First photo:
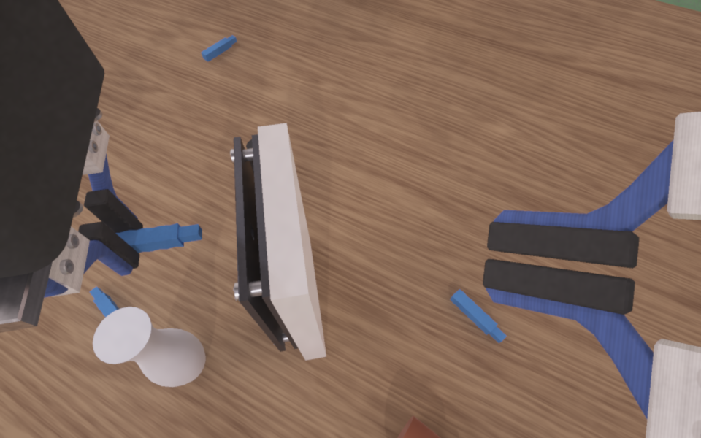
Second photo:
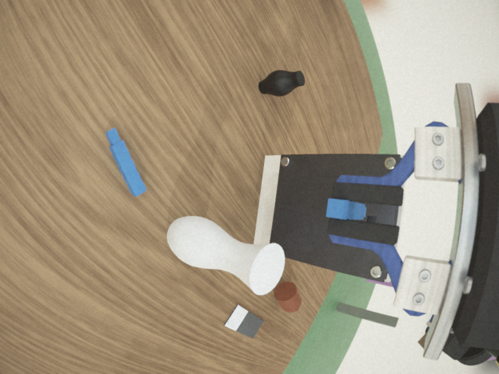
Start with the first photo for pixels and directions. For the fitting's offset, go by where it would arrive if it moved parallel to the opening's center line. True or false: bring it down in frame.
True
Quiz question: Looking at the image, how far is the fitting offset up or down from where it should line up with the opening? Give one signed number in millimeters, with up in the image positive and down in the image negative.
+3.0 mm
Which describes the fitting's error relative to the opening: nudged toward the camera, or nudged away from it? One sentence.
It's nudged away from the camera.
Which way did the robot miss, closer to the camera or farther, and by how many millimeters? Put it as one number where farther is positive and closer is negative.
+3.6 mm
